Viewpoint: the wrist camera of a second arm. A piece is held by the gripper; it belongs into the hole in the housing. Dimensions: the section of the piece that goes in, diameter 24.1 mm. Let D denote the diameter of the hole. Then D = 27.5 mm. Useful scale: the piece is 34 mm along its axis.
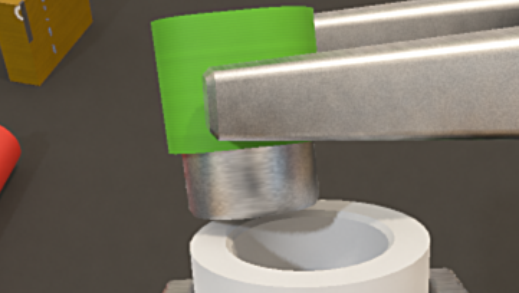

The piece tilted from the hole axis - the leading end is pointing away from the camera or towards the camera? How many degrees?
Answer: 10° towards
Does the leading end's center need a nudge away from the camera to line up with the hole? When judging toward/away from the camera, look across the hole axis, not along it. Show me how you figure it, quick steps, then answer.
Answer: Leading end at (255, 207), hole at (310, 237)
Gap along the axis ≈ 2.2 mm
Pushed straight in, it lands at (256, 219)
Its miss has a component of 20.9 px away from the camera
Scale that way ≈ 1.92 px/mm
Offset = 20.9 / 1.92 = 10.9 mm
Final answer: No
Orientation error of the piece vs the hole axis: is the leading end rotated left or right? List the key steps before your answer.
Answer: Leading end at (255, 207)
30 mm back along its center line: (236, 39)
If it were straight, that would be at (244, 40)
The difference has a component of 9.7 px left
At about 5.8 px/mm, that's 9.7 / 5.8 = 1.7 mm
Its tail end leans asin(1.7 / 30) = 3° that way, so its leading end points right
Final answer: Right
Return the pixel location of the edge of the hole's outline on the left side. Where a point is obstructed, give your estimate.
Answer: (231, 241)
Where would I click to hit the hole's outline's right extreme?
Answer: (388, 233)
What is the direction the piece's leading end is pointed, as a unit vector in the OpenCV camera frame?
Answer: [0.09, 0.97, 0.24]
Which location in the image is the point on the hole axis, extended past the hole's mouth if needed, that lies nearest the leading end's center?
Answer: (309, 225)
